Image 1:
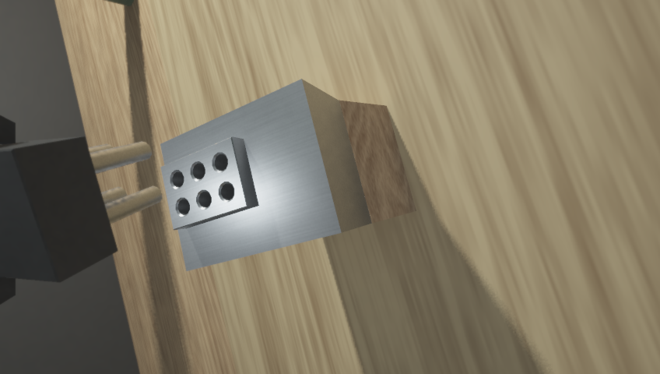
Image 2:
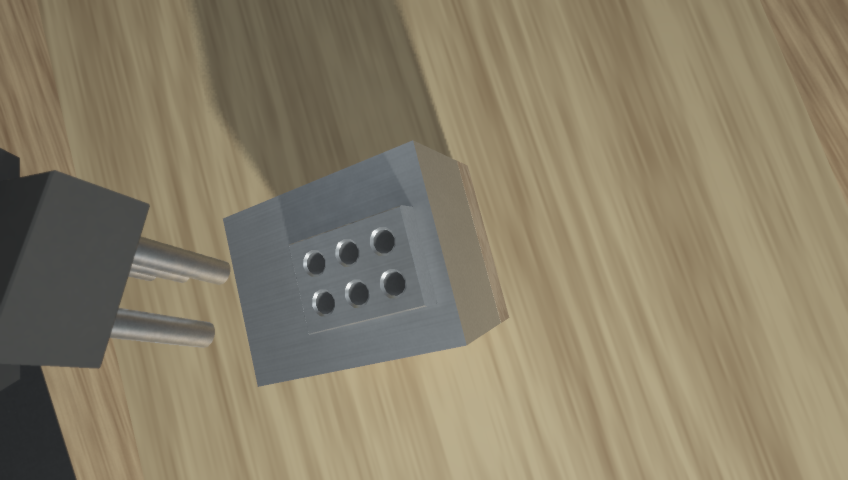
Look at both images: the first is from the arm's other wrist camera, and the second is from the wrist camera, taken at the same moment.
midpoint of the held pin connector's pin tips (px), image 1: x=114, y=174
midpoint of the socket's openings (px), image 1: x=200, y=185
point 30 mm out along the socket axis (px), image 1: x=133, y=185
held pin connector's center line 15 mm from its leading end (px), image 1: x=61, y=190
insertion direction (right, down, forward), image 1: [0.41, 0.00, 0.91]
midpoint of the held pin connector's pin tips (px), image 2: x=177, y=300
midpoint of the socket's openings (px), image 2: x=352, y=273
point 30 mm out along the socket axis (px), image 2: x=278, y=282
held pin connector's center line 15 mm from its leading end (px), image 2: x=99, y=285
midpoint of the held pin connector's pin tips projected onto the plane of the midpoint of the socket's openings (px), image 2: x=315, y=281
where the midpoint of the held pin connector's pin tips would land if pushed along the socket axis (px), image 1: x=225, y=177

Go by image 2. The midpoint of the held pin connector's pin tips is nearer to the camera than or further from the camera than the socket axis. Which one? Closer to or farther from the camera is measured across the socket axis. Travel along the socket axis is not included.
further

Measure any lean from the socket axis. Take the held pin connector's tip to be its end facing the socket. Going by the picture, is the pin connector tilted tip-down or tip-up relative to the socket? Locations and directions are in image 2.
tip-down

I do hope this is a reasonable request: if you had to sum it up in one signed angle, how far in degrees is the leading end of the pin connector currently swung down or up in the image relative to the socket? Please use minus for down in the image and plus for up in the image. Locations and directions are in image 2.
-17.5°

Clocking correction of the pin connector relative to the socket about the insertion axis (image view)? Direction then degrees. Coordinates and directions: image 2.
CCW 15.8 deg

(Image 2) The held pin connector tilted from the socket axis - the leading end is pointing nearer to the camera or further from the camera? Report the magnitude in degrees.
4.1° nearer

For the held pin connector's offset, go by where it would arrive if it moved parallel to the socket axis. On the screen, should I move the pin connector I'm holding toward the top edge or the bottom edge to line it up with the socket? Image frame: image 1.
bottom

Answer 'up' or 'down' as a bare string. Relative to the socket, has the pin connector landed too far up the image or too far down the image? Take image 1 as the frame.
up
